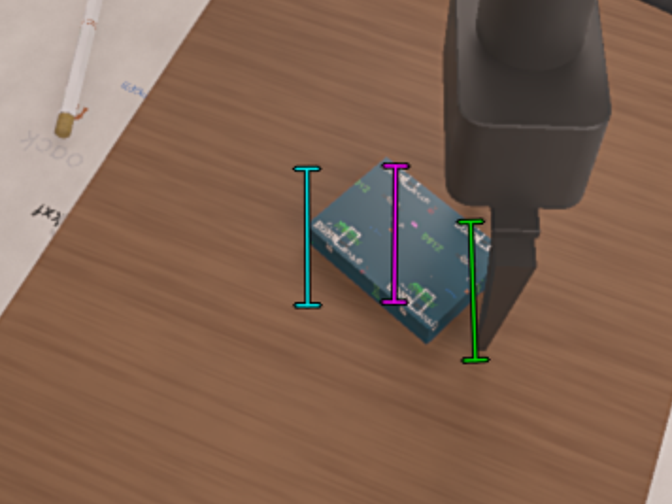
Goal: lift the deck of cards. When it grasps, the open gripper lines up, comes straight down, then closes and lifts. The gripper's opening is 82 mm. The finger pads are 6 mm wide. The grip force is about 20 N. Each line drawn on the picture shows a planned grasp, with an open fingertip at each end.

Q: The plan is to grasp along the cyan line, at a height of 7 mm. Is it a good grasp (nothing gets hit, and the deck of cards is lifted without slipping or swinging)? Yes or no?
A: No
